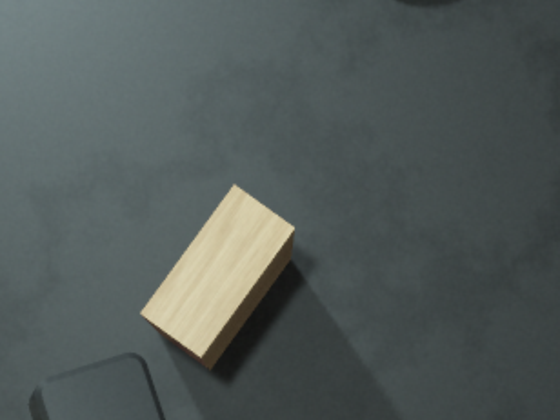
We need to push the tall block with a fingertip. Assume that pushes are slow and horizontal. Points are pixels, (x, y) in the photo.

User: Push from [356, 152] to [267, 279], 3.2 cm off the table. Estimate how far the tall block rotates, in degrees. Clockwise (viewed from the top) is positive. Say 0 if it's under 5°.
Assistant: 21
